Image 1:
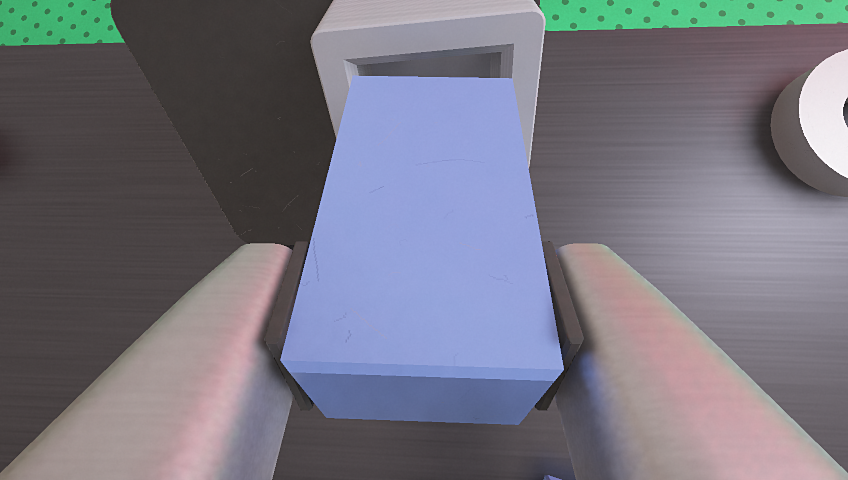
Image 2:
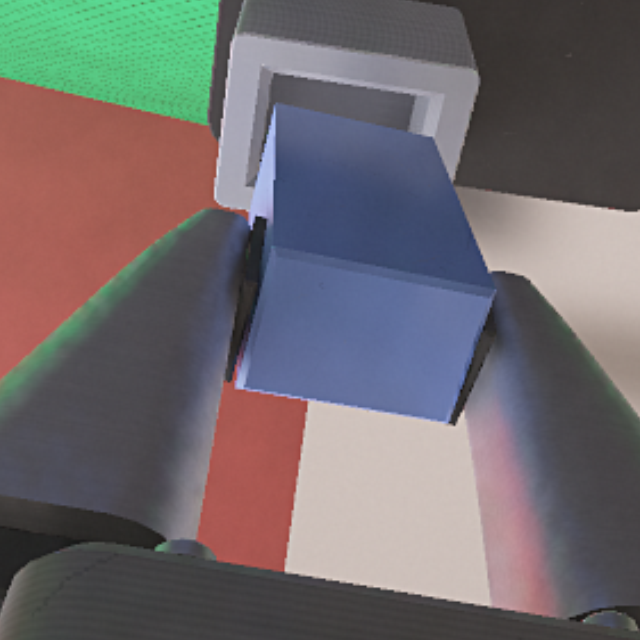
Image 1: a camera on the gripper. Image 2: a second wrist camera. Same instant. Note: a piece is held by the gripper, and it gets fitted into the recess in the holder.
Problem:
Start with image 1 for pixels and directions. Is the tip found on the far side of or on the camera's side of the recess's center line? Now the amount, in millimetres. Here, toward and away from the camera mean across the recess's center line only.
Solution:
1.8 mm to the camera's side

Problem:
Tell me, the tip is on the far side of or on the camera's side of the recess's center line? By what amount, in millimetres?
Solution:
1.8 mm to the camera's side

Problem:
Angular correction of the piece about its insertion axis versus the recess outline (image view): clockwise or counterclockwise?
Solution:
counterclockwise

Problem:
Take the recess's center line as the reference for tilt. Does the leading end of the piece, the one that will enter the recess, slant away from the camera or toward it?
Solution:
toward

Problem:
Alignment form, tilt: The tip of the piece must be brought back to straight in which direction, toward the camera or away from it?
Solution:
The tip must be brought back 9° away from the camera.

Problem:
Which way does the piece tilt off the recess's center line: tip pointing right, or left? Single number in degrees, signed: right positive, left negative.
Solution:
2

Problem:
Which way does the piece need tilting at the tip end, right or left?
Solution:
Left
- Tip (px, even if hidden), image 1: (431, 122)
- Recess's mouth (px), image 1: (432, 113)
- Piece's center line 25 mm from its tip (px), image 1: (428, 222)
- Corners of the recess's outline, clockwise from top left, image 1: (355, 69), (502, 55), (498, 151), (374, 161)
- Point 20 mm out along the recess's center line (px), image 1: (434, 167)
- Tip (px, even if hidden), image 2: (340, 171)
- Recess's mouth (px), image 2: (342, 141)
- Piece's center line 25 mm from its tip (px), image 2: (350, 238)
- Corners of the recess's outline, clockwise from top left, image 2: (271, 77), (431, 102), (407, 200), (256, 178)
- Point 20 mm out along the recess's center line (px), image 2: (340, 203)
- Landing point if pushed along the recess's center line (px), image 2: (341, 150)
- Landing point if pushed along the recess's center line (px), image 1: (431, 105)

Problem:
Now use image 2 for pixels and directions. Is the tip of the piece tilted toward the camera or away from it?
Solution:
away
